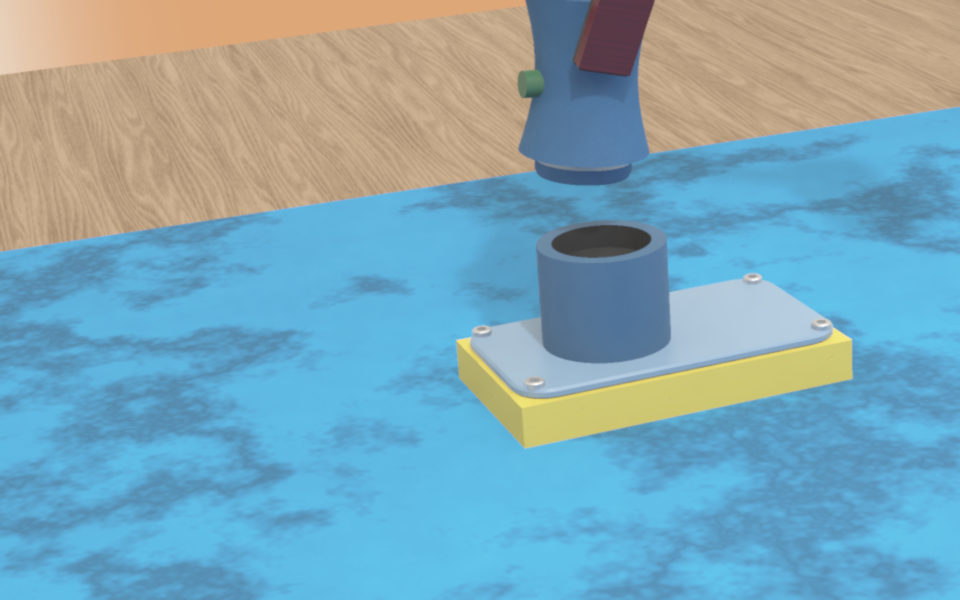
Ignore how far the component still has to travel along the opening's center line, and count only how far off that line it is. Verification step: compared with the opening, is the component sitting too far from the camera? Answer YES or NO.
YES
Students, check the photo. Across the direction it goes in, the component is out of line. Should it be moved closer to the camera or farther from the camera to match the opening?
Closer
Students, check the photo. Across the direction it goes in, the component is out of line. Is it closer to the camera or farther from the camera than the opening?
Farther
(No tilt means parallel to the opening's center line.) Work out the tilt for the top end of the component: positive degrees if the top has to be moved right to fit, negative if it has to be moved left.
-5°
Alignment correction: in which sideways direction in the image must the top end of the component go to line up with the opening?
Left
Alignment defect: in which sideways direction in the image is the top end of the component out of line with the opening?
Right
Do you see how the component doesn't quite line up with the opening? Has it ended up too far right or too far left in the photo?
It's ended up too far left.
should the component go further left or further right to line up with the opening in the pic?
further right
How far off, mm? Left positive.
4.4 mm
